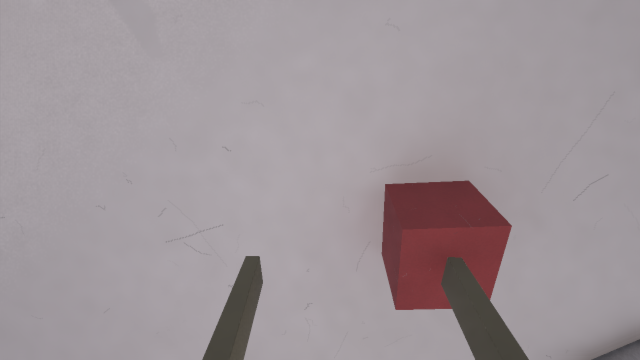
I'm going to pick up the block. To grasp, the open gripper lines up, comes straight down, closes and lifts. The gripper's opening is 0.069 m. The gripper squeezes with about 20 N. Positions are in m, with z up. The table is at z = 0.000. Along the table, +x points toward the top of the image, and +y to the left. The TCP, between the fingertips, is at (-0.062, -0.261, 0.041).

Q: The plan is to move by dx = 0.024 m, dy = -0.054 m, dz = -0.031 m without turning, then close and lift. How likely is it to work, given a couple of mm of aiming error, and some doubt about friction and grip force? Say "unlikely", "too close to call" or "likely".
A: unlikely

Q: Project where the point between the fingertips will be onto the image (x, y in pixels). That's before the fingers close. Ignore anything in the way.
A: (473, 177)
